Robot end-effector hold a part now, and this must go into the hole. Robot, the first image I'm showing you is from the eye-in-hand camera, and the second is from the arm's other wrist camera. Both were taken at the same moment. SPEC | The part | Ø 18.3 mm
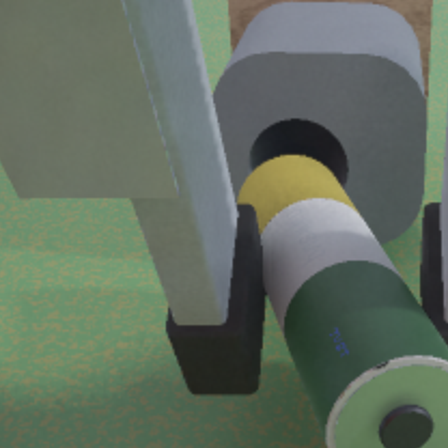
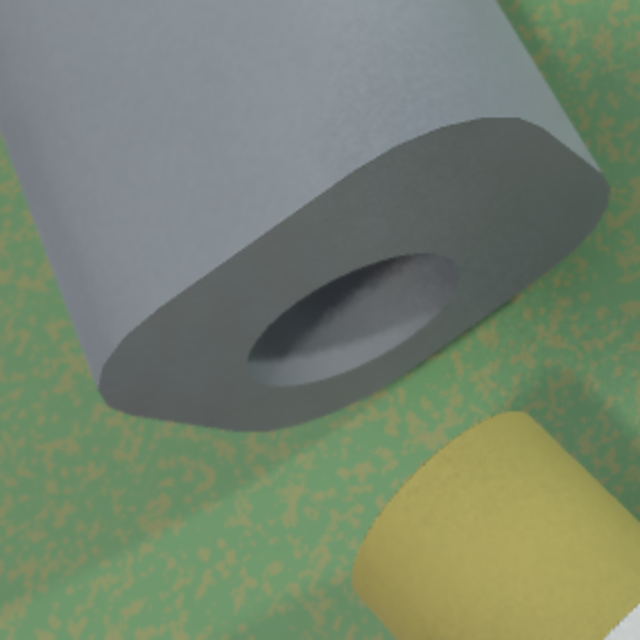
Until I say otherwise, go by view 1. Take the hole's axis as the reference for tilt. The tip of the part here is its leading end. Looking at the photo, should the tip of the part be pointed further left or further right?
It should be pointed further right.
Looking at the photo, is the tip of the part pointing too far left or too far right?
It's pointing too far left.
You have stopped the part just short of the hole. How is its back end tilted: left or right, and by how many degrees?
Right, 16°
